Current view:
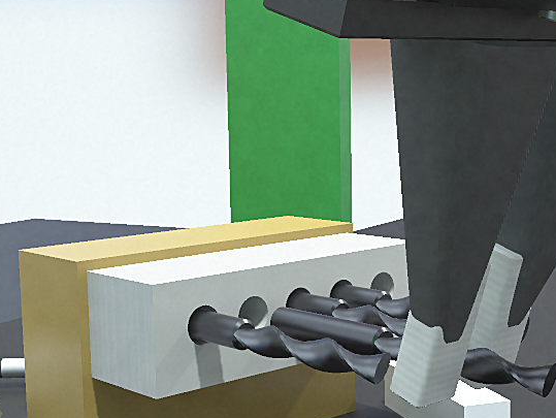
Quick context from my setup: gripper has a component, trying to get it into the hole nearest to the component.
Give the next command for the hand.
It's lined up and straight, so slide it straight in.
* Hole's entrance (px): (253, 315)
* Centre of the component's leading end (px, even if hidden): (279, 321)
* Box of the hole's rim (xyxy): [238, 296, 268, 334]
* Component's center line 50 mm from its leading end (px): (450, 358)
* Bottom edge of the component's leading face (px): (276, 332)
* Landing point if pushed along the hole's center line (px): (253, 315)
